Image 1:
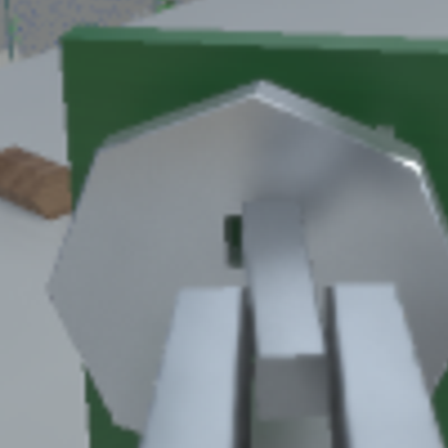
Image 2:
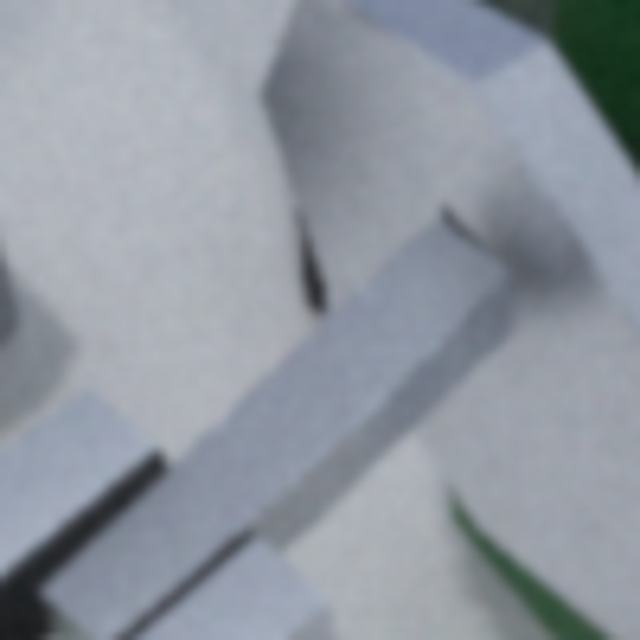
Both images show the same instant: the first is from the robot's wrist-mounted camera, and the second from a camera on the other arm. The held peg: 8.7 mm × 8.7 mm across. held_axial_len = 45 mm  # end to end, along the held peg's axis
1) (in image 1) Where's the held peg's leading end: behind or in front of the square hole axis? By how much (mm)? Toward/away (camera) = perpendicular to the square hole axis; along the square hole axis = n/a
In front, 5 mm
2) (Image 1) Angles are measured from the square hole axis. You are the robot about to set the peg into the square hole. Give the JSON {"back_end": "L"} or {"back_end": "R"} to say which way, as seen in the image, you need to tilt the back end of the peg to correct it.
{"back_end": "L"}
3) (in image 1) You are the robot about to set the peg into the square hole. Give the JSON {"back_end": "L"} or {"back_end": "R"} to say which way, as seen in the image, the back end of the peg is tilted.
{"back_end": "R"}
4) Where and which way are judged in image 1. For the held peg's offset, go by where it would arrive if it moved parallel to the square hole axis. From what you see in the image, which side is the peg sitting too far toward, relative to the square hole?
The right
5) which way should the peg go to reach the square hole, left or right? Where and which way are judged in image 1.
left
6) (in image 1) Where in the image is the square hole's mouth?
(253, 242)
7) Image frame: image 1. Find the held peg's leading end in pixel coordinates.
(270, 226)
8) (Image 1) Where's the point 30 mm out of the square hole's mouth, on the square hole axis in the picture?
(219, 335)
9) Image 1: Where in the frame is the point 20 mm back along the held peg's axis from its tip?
(279, 287)
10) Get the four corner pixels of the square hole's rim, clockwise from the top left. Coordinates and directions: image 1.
(224, 214), (282, 217), (283, 270), (225, 267)
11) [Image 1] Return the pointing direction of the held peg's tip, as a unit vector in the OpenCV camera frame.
[-0.09, -0.42, 0.90]
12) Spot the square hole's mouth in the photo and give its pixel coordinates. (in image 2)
(474, 267)
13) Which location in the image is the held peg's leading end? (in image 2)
(475, 275)
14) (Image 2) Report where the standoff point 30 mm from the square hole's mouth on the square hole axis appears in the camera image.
(179, 450)
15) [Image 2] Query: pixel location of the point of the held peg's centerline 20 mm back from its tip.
(308, 433)
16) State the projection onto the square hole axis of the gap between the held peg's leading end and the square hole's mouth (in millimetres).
2 mm
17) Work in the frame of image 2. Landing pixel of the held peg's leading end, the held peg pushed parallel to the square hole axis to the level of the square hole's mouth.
(494, 263)
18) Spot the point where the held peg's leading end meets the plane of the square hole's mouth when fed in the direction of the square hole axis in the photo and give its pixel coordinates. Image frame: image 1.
(272, 221)
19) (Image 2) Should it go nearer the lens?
No
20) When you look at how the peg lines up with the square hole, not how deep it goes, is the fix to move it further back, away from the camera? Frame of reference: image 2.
Yes
